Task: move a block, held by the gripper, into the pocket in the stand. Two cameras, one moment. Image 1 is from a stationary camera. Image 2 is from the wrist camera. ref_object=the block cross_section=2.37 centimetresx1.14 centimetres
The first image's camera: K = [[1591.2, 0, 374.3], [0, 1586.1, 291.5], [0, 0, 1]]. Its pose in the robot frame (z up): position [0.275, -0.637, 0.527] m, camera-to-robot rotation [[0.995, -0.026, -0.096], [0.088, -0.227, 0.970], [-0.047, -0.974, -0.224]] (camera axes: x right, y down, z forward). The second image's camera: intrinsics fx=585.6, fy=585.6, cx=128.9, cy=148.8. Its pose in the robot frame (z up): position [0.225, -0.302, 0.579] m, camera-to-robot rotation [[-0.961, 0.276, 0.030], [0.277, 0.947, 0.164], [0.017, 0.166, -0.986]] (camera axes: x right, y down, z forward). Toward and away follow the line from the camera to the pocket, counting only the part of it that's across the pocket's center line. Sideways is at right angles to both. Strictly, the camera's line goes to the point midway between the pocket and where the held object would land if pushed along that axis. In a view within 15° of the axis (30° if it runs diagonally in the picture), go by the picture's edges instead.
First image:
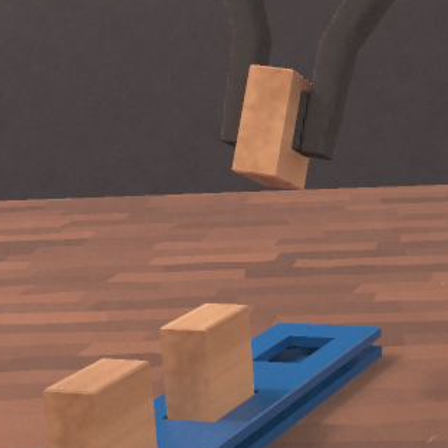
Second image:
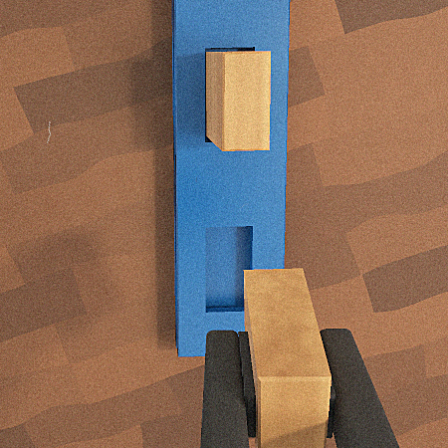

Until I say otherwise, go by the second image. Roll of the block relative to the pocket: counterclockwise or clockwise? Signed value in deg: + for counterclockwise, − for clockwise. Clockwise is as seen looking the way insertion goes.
4
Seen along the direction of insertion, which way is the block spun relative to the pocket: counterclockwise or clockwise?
It's spun counterclockwise.
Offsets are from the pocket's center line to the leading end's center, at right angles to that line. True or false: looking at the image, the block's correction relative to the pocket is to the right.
False
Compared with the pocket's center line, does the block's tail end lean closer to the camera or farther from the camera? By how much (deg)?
farther, 14°
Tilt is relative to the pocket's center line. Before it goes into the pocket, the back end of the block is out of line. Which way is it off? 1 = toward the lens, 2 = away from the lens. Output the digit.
2
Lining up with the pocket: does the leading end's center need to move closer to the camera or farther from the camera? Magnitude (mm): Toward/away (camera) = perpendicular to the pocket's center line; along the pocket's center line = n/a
farther, 8 mm
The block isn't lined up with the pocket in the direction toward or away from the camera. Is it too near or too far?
Too near
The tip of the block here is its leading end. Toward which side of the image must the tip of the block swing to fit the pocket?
Left
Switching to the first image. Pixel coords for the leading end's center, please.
(268, 181)
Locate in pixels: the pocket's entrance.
(293, 349)
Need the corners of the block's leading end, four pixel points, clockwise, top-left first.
(234, 171), (273, 177), (301, 190), (263, 185)
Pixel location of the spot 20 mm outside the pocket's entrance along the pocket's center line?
(289, 275)
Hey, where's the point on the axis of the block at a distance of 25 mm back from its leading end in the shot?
(285, 85)
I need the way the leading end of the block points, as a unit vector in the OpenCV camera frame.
[-0.17, 0.98, -0.05]
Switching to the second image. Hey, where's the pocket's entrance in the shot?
(228, 269)
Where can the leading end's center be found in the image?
(272, 312)
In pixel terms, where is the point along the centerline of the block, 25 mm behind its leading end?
(290, 417)
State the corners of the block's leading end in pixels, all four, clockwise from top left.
(245, 270), (299, 268), (296, 351), (247, 351)
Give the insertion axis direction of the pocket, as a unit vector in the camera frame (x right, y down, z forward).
[-0.02, -0.17, 0.99]
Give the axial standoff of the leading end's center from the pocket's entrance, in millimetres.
46 mm
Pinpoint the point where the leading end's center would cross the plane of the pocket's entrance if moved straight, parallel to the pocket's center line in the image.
(230, 240)
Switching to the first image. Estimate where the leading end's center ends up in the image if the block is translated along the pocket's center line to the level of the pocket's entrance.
(279, 357)
